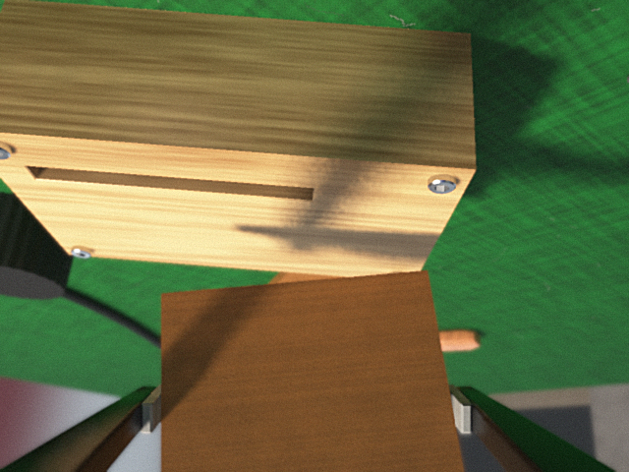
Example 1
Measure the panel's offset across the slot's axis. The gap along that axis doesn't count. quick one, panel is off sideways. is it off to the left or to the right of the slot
to the right
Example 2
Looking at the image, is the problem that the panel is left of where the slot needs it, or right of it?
It's right of it.
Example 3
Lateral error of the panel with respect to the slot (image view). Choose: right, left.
Right
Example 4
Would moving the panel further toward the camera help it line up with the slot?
Yes
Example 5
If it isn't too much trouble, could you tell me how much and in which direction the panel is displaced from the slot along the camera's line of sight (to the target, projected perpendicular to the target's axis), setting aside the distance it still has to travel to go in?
11.1 mm away from the camera
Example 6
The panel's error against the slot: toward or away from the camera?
Away
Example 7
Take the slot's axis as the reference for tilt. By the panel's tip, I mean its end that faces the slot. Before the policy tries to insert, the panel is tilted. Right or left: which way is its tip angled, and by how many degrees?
Left, 9.5 degrees
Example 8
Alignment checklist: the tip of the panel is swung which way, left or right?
left
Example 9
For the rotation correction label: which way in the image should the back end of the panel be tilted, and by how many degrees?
Left, 9.5°
